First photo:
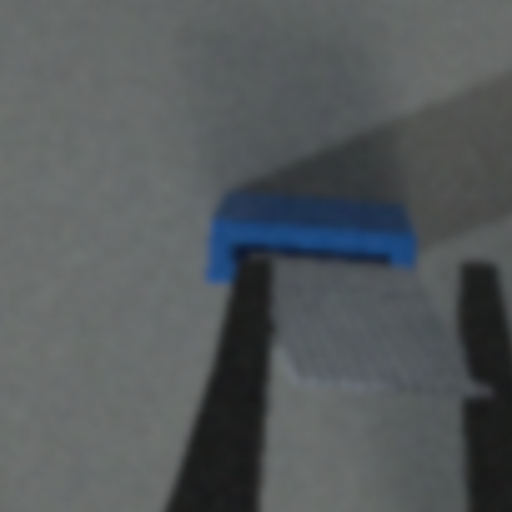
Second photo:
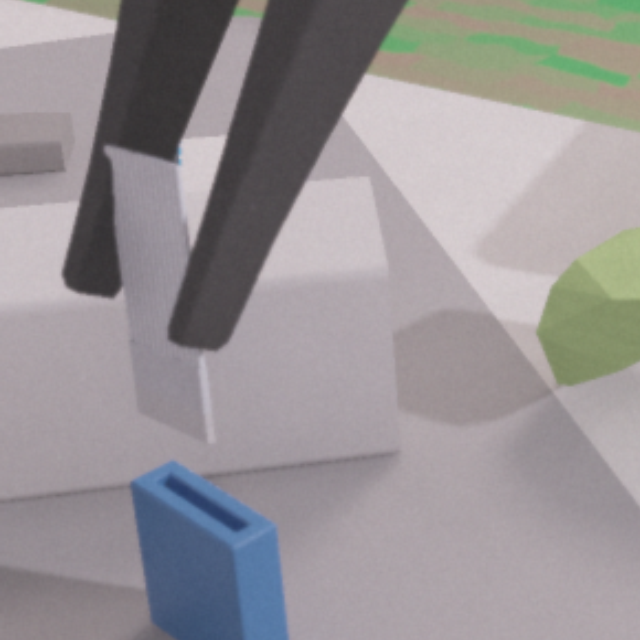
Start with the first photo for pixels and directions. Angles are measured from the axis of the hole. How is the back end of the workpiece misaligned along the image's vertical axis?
Tilted down
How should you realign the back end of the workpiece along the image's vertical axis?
Tilt it up
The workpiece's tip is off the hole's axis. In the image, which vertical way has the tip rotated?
Up
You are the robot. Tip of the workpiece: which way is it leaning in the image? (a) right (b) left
b
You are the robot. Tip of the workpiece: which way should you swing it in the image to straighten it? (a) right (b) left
a
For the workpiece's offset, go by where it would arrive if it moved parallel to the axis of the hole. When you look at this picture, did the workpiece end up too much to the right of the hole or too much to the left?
right
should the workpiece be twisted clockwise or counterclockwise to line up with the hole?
counterclockwise
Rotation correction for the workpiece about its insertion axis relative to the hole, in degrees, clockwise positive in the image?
-2
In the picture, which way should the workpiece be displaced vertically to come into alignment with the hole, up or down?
Down
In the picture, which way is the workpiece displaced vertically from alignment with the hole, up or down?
Up
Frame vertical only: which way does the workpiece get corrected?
Toward the bottom
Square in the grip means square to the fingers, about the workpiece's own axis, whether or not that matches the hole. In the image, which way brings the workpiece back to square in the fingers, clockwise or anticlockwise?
anticlockwise
